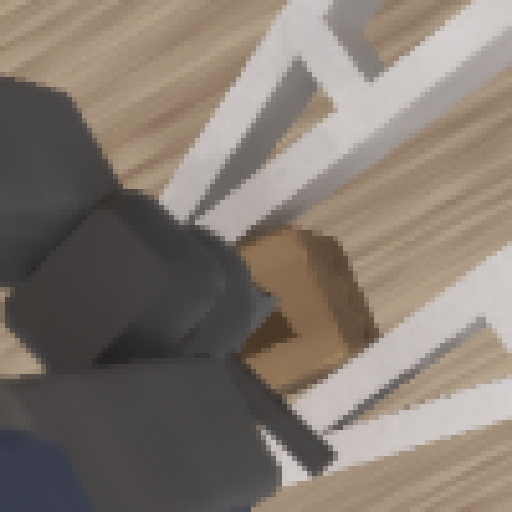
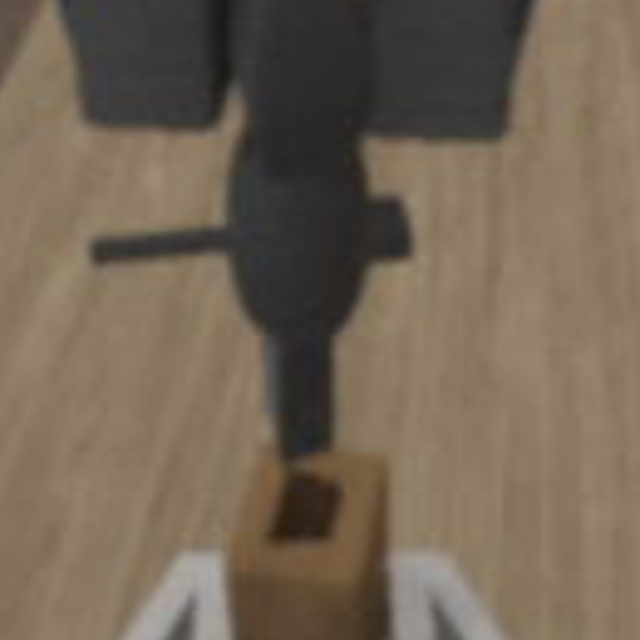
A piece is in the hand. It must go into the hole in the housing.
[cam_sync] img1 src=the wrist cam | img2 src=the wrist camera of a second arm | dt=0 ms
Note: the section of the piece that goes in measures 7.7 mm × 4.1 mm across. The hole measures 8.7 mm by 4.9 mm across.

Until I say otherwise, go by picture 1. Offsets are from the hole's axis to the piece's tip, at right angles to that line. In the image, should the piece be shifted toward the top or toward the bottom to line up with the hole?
Toward the bottom

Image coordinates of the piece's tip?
[224, 319]

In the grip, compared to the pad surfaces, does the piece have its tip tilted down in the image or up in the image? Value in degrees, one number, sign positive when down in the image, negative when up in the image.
+1.2

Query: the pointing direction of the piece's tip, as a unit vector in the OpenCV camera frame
[0.18, 0.07, 0.98]

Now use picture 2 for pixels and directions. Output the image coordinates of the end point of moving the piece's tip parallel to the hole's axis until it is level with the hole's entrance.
[303, 522]

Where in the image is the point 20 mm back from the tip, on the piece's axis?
[298, 218]

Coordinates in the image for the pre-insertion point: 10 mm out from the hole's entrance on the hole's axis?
[304, 417]

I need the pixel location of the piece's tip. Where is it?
[299, 428]

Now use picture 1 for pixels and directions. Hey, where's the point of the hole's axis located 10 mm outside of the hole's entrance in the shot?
[203, 328]

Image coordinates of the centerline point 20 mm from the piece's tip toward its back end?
[164, 306]

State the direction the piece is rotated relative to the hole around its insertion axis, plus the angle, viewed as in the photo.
counterclockwise, 22.1°

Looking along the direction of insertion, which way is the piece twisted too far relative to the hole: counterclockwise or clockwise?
counterclockwise

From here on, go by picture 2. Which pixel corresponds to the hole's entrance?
[308, 507]

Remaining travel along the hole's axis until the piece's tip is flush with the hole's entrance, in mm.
10.5 mm

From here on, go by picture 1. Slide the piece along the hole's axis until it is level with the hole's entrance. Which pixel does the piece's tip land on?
[251, 319]

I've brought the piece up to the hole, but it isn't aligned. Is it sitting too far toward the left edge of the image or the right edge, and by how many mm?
The right edge, 1.6 mm

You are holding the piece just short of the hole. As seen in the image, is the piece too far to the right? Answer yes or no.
Yes

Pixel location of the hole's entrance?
[230, 328]
